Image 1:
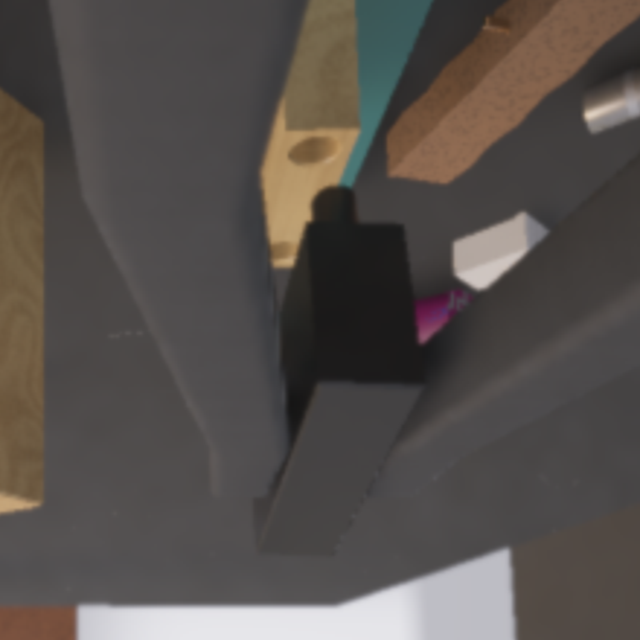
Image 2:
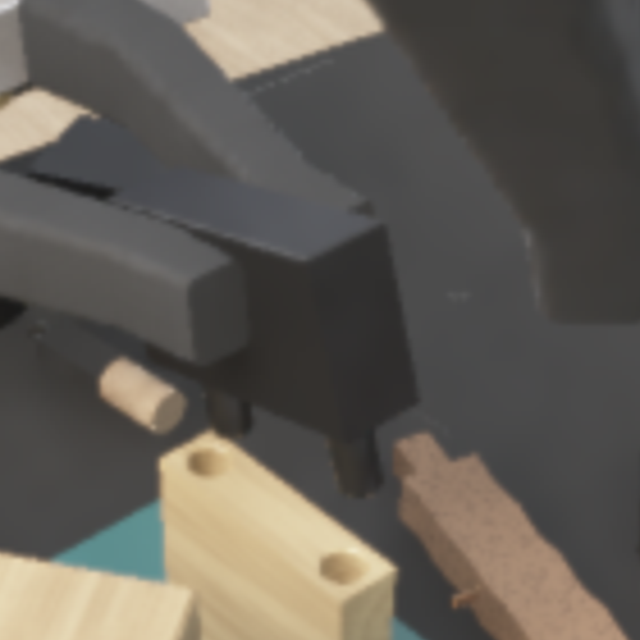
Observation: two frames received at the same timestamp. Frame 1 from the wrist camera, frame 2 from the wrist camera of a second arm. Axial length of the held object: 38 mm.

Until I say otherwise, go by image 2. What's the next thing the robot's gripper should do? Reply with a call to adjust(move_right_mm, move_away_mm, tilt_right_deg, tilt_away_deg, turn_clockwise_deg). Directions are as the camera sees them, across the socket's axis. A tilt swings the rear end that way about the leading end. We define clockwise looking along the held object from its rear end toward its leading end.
adjust(-2.9, -0.1, 12, -12, -2)
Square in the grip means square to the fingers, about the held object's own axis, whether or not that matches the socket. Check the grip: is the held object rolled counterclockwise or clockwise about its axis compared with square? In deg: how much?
0 deg
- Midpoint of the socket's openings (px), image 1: (295, 207)
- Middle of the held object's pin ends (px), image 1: (310, 272)
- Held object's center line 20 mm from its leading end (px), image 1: (318, 379)
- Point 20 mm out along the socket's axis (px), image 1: (299, 331)
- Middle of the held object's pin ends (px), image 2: (295, 458)
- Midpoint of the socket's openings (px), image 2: (274, 512)
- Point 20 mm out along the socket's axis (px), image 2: (275, 401)
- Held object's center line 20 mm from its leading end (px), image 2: (265, 329)
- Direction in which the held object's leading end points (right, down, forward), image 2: [0.17, 0.84, 0.51]
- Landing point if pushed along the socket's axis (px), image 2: (294, 511)
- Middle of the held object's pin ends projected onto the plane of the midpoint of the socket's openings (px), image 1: (308, 212)
